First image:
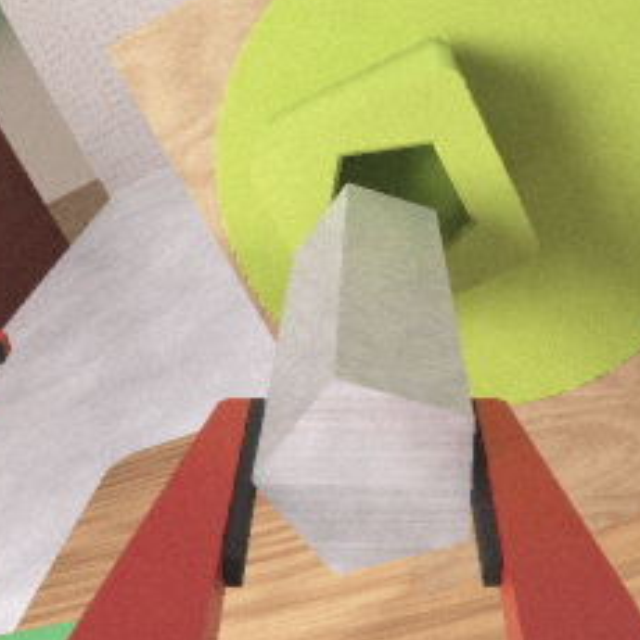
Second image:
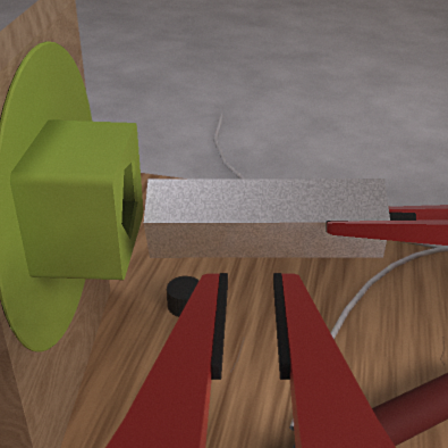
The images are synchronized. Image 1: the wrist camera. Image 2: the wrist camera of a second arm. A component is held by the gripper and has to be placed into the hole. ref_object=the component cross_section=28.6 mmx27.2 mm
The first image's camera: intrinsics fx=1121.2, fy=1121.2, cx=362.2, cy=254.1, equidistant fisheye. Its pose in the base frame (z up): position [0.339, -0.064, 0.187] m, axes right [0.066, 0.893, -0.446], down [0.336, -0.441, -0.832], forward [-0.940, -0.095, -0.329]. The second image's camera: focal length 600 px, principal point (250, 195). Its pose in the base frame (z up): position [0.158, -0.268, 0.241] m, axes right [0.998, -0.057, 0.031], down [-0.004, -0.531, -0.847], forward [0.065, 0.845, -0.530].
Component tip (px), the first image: (371, 254)
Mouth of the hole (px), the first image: (396, 210)
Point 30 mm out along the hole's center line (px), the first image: (402, 267)
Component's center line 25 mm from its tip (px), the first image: (372, 302)
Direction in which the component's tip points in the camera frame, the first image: [0.01, -0.33, 0.94]
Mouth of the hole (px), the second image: (130, 199)
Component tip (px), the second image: (151, 217)
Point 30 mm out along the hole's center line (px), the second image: (209, 201)
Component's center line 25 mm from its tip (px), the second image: (218, 216)
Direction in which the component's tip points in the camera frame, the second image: [-1.00, 0.00, 0.01]
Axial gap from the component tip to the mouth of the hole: 8.8 mm
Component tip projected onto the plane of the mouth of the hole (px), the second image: (127, 216)
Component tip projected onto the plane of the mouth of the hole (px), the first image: (371, 237)
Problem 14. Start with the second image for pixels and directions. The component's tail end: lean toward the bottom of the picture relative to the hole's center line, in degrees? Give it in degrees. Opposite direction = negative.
-2
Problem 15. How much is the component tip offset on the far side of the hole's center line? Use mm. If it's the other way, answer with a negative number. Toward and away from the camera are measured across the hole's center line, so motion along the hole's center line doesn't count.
-4.2
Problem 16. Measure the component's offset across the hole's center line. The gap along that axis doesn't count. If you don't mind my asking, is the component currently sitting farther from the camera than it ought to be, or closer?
closer
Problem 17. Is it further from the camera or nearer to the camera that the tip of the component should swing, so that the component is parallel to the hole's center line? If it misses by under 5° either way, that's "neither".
neither
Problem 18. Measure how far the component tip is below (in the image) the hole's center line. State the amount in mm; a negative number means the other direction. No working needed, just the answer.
6.4
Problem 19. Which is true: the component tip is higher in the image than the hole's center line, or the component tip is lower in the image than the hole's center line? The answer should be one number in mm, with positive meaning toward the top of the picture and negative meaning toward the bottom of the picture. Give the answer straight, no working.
-6.4
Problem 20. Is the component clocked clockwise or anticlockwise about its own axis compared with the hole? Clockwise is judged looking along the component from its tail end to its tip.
Clockwise
